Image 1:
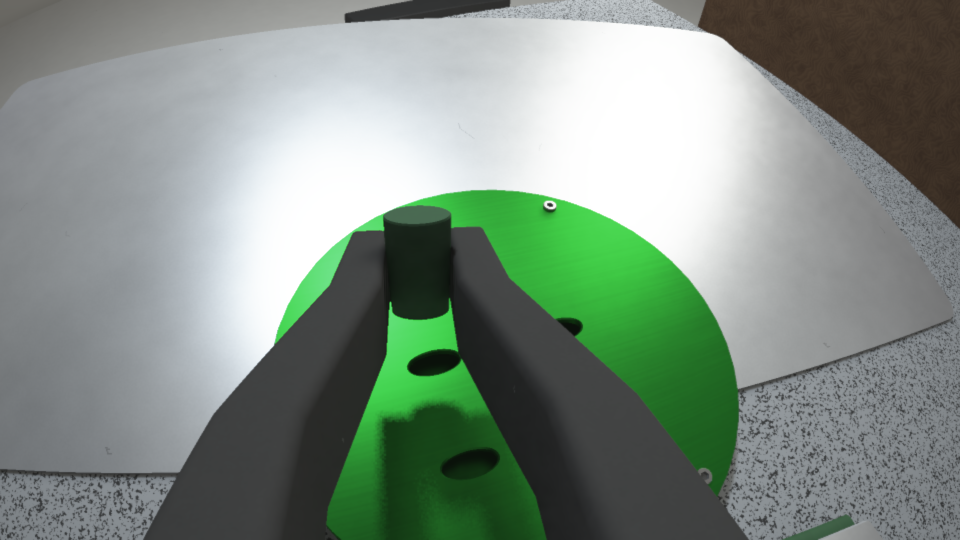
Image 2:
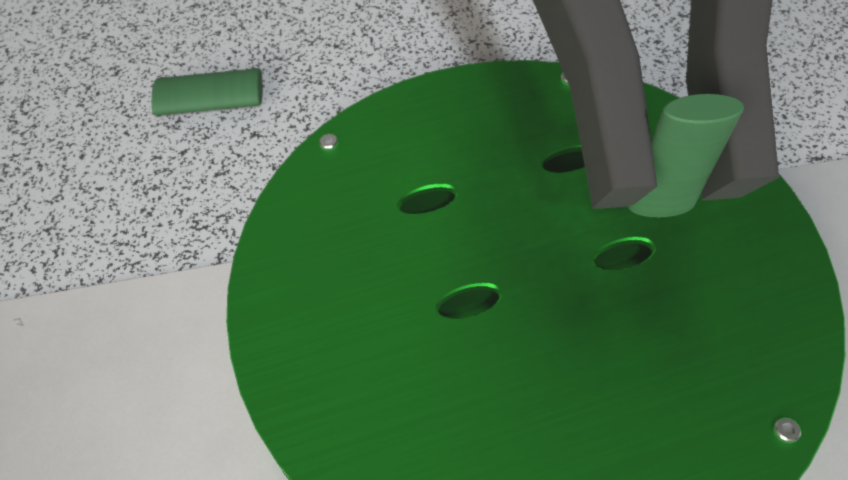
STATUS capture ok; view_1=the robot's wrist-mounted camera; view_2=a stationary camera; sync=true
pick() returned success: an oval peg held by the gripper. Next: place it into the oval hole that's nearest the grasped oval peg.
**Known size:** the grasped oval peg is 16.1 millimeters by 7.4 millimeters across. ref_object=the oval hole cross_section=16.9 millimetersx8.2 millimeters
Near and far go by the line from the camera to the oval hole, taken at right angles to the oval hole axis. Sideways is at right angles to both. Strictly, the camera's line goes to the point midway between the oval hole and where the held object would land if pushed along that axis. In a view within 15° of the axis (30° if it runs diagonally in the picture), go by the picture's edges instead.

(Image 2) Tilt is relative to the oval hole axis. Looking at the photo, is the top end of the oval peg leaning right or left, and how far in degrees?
Right, 3°

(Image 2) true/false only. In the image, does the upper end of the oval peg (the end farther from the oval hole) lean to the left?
false

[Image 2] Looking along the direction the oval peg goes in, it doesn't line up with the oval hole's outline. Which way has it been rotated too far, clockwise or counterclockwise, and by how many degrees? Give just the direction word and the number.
clockwise 13

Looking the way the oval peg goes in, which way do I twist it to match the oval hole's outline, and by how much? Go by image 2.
Counterclockwise, 13°

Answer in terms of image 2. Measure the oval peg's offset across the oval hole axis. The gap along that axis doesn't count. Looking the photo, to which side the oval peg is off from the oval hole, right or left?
Right

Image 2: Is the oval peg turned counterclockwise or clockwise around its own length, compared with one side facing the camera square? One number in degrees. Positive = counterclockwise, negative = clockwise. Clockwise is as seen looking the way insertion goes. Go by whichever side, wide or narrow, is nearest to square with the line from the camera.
+32

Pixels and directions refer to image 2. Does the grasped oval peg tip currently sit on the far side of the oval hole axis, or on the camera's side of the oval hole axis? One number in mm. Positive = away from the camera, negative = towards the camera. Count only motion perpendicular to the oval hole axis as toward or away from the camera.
-0.5

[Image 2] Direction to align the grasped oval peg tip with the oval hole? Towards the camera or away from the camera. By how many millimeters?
Away, 0.5 mm

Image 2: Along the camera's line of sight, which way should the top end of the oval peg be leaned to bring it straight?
Away from the camera

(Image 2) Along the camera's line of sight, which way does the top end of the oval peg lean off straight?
Toward the camera

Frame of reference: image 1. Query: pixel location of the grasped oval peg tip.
[420, 310]

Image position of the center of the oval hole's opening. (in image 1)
[434, 362]

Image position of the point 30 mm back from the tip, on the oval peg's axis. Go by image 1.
[417, 230]

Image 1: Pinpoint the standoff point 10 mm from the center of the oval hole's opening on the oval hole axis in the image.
[434, 345]

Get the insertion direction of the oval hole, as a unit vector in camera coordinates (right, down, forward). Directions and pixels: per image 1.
[-0.08, 0.64, 0.76]

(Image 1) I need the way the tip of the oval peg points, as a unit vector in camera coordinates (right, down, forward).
[-0.06, 0.69, 0.72]

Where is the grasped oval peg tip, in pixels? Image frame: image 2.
[660, 204]

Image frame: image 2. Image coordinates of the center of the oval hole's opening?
[623, 253]

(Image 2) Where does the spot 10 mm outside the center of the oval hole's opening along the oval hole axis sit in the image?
[630, 232]

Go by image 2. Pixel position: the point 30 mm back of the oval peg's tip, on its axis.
[696, 123]

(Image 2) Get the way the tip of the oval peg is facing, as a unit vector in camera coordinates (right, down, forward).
[0.02, 0.51, 0.86]

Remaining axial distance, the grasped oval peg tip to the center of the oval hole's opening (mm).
24.7 mm

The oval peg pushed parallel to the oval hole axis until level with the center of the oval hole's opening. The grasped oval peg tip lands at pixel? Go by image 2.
[641, 260]

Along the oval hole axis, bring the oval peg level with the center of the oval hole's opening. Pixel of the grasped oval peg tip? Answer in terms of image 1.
[421, 355]

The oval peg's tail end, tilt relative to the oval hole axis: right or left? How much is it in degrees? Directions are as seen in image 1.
Left, 1 degree

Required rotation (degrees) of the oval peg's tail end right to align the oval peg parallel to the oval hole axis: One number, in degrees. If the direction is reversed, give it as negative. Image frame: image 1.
+1
